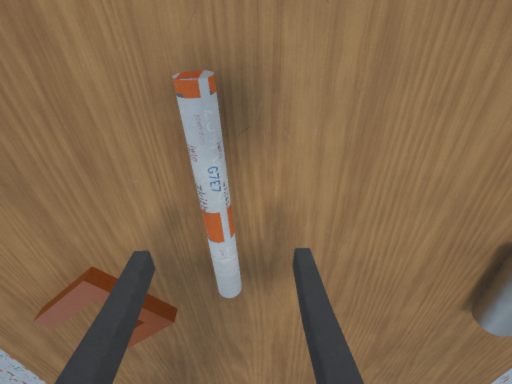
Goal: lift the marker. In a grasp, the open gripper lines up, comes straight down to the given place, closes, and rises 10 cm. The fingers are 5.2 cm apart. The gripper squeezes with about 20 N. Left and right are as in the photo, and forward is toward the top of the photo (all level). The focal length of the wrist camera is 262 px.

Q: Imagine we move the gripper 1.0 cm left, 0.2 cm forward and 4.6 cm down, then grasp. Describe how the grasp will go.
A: It's held firmly, and lifts cleanly.

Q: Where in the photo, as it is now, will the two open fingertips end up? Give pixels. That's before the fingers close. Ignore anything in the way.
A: [158, 185] and [261, 184]

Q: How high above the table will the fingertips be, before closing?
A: 0.8 cm

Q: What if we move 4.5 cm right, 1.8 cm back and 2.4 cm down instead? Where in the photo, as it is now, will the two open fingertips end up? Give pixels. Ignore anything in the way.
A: [269, 242] and [374, 240]

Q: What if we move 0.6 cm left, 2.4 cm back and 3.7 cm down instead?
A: [172, 235] and [269, 233]

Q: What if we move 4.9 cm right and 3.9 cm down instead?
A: [275, 194] and [379, 193]

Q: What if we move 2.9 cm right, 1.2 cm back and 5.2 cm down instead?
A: [236, 198] and [329, 197]

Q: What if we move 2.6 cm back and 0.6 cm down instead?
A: [170, 287] and [286, 285]

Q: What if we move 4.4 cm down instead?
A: [178, 190] and [281, 189]

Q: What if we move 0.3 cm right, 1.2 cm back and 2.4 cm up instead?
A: [149, 344] and [309, 340]
